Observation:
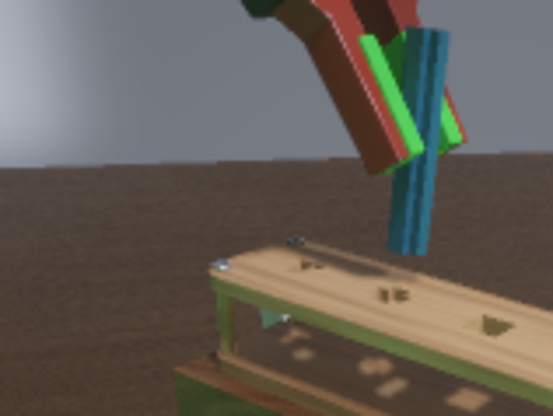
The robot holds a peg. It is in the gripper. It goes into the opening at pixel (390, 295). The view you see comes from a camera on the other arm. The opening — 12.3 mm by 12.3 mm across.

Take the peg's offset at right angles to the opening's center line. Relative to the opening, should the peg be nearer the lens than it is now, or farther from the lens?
Nearer
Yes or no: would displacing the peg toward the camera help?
Yes
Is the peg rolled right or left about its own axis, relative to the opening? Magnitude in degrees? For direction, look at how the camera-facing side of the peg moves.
Can't tell exactly from this view: somewhere between 19° left and 25° right. A closer look or another angle would help.
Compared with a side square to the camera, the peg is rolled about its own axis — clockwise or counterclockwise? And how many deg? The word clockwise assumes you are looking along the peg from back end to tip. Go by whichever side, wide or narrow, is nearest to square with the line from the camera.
Hard to tell from this view: probably between 74° clockwise and 29° clockwise. I'd look again from closer, or from another side.
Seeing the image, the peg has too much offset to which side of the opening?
The right
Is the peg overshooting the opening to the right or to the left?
right
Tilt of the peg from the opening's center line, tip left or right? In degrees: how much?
Left, 5°
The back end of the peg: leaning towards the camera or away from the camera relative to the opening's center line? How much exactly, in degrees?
Away, 4°
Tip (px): (406, 250)
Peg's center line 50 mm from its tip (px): (423, 75)
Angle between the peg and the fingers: 35°
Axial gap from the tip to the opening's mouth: 10 mm
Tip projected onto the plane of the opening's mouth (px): (406, 281)
